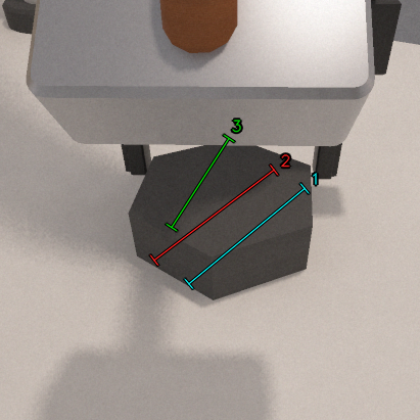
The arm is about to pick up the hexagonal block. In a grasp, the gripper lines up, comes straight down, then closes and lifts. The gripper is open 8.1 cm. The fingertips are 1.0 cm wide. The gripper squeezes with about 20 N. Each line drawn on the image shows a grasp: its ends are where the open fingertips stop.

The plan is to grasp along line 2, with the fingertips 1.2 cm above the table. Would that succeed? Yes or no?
Yes
